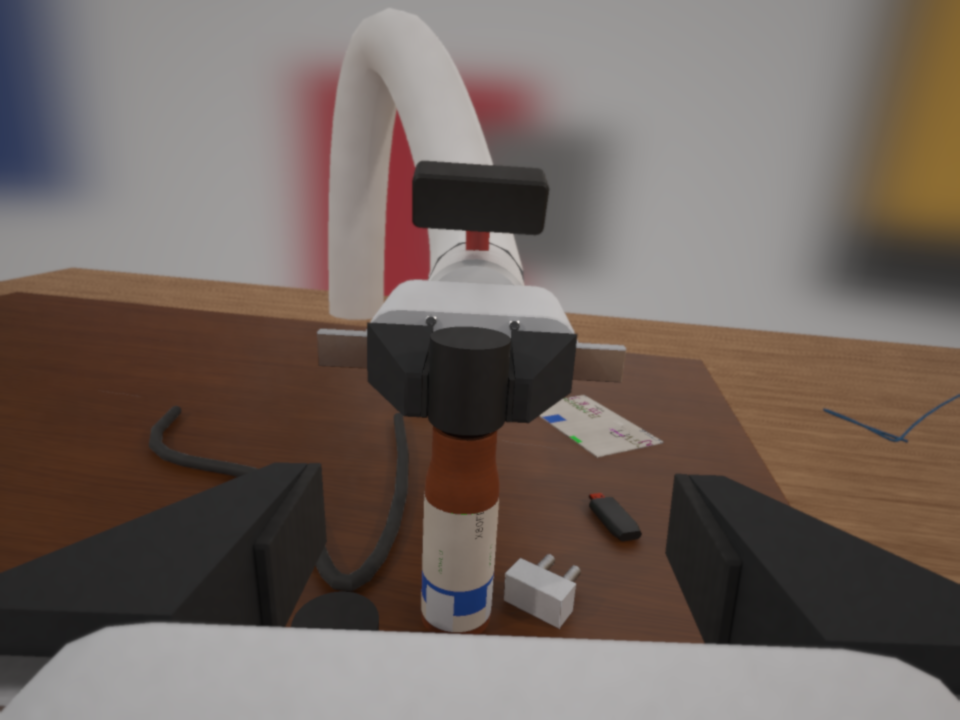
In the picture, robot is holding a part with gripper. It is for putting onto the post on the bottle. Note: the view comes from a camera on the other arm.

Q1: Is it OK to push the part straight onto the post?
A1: Yes. It's lined up and straight, so push it straight on.
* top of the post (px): [465, 426]
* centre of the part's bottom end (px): [466, 419]
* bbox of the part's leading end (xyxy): [428, 403, 504, 435]
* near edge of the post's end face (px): [464, 440]
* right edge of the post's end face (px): [496, 428]
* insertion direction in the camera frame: [-0.05, 0.95, 0.31]
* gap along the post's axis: 0.003 m
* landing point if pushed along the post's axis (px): [466, 426]
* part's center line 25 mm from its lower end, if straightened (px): [470, 350]
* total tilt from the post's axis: 0.0°
